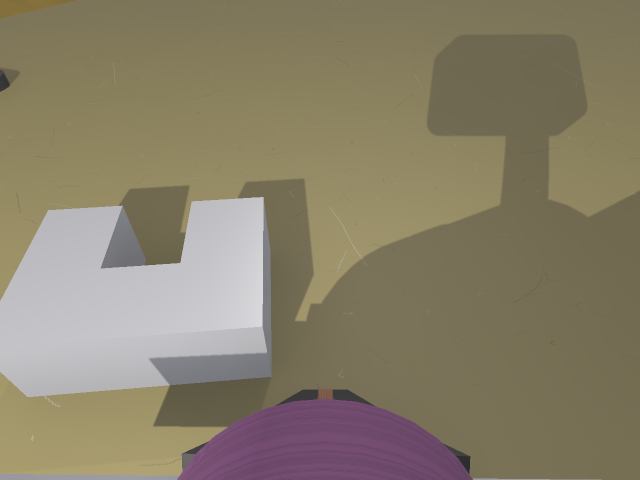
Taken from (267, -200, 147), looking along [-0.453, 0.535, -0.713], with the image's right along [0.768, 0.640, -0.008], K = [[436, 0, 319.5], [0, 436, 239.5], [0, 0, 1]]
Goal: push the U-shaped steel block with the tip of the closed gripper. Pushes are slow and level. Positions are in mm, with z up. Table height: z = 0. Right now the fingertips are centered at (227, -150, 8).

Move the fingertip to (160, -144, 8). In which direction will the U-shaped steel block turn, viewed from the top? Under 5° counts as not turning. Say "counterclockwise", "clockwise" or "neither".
counterclockwise
